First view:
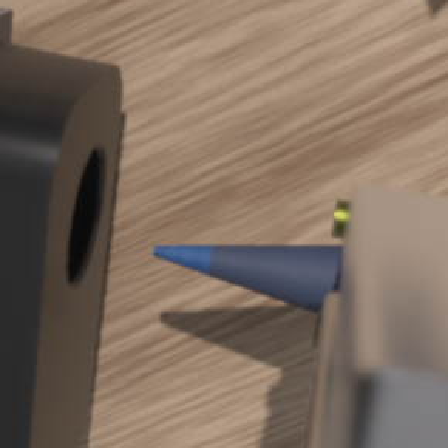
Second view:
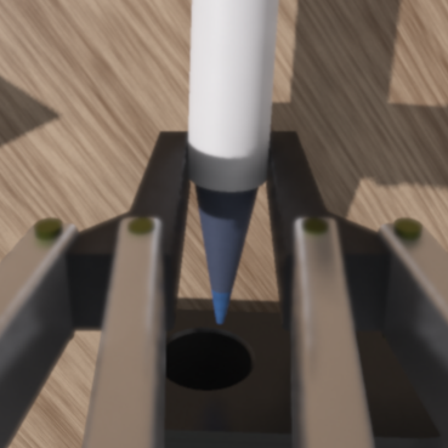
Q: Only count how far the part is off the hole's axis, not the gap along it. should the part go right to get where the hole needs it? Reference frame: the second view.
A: no
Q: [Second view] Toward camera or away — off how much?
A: 2.0 mm toward the camera.
